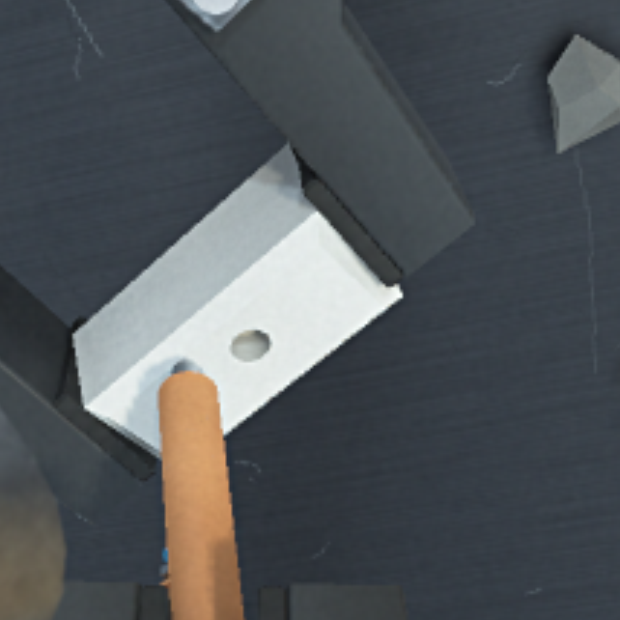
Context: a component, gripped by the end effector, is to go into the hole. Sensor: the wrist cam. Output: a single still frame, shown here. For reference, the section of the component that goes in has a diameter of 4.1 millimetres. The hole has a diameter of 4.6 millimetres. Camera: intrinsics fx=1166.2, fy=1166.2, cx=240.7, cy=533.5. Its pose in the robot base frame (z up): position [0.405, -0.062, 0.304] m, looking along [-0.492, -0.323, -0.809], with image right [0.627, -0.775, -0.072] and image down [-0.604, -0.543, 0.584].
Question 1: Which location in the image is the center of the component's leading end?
[185, 365]
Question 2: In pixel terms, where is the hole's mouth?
[250, 347]
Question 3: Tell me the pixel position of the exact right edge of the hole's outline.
[270, 341]
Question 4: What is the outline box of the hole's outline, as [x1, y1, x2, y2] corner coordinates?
[230, 330, 270, 363]
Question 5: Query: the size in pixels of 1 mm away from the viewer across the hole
6.8
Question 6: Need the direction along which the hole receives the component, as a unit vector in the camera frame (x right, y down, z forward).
[-0.19, -0.73, 0.66]
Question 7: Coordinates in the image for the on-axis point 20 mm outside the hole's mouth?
[288, 469]
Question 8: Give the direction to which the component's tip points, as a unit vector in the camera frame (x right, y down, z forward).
[-0.09, -0.74, 0.66]
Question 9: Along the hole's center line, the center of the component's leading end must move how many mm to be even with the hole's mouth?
2 mm
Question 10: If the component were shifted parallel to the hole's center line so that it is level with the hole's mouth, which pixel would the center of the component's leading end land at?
[182, 355]
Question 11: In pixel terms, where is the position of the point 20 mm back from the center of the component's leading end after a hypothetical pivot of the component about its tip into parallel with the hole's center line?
[216, 492]
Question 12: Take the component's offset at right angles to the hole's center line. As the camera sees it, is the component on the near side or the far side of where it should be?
the near side
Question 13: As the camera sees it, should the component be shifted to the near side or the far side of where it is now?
the far side
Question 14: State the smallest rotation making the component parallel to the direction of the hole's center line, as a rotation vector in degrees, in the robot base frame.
[4, 4, 1]
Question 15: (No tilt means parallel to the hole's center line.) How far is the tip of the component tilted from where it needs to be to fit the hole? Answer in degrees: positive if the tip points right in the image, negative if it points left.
+6°
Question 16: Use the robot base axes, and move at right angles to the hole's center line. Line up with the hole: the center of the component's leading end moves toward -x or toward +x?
+x
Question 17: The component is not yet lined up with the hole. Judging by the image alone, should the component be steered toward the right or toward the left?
Toward the right
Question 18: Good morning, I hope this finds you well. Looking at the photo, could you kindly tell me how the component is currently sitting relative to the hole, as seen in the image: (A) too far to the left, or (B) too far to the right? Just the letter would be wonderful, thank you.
A
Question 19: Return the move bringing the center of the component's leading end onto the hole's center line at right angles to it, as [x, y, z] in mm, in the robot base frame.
[5.0, -5.6, -2.0]
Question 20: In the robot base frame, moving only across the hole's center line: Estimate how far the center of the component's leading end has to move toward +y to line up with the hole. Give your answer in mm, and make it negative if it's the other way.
-6
